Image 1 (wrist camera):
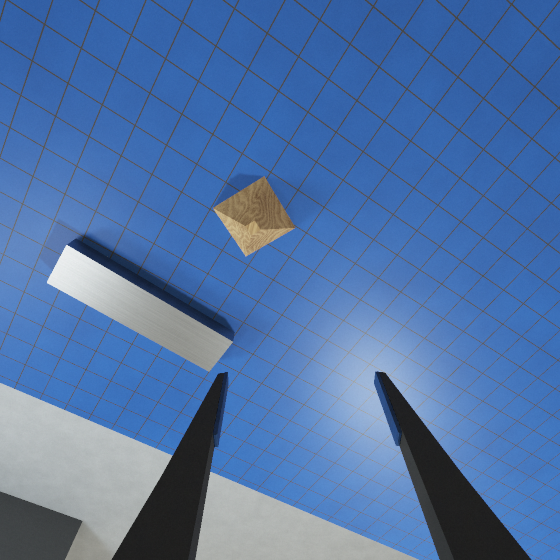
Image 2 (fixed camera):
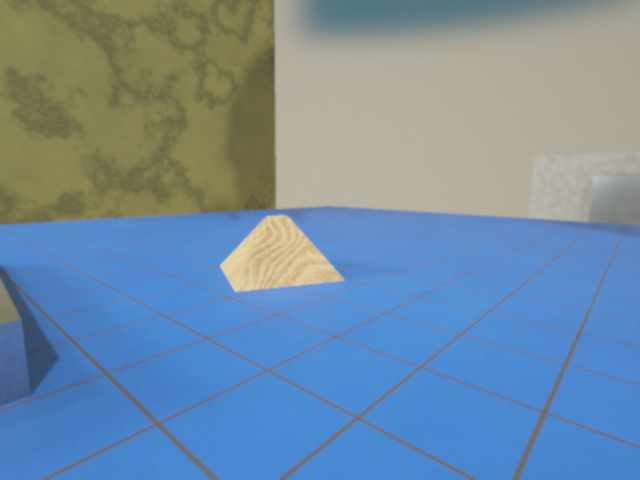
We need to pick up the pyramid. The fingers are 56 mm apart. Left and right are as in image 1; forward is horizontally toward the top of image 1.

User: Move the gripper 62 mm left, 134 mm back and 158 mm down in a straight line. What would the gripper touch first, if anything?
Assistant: Nothing
